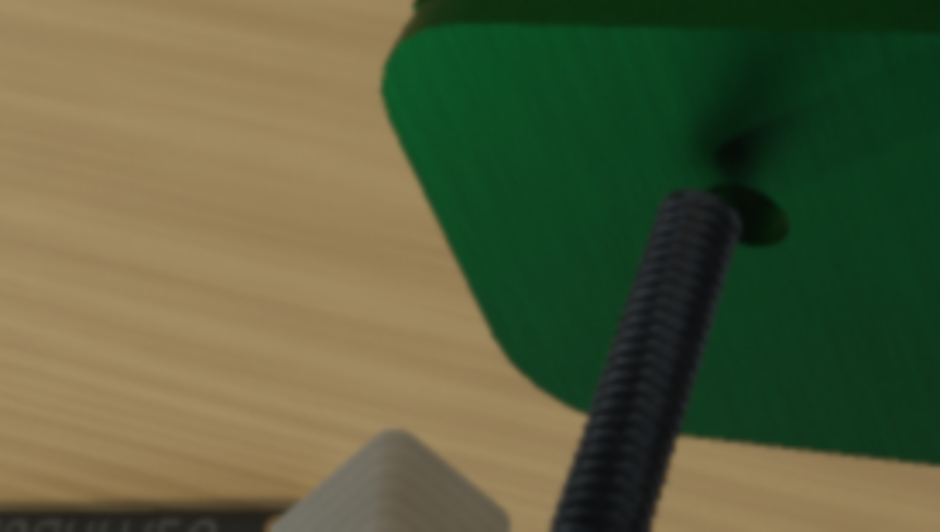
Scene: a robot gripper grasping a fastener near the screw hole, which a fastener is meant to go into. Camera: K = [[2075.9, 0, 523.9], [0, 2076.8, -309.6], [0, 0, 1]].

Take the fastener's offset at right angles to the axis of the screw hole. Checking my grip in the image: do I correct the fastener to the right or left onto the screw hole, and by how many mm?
Right, 2.8 mm

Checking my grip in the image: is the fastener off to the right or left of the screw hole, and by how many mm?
Left, 2.8 mm

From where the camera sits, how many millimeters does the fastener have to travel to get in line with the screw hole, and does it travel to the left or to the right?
2.8 mm, to the right

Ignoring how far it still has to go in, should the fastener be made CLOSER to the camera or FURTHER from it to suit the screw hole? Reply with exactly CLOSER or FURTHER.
FURTHER

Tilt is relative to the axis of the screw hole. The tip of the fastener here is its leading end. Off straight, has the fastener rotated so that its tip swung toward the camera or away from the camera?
Away from the camera
